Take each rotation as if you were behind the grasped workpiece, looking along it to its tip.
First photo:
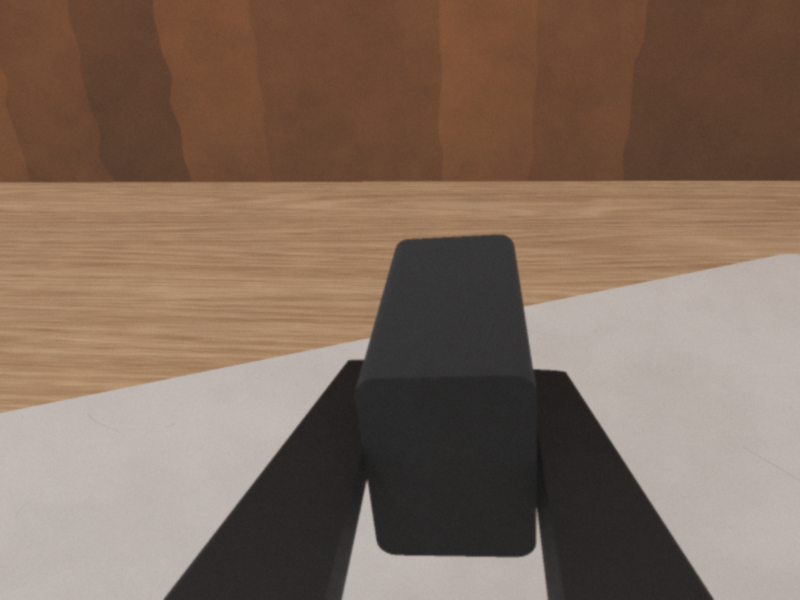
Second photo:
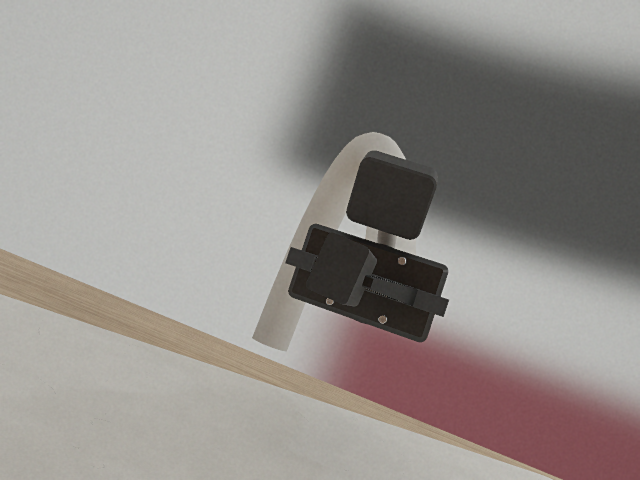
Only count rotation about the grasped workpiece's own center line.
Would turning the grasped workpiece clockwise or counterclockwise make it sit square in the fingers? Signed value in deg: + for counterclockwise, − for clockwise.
-5
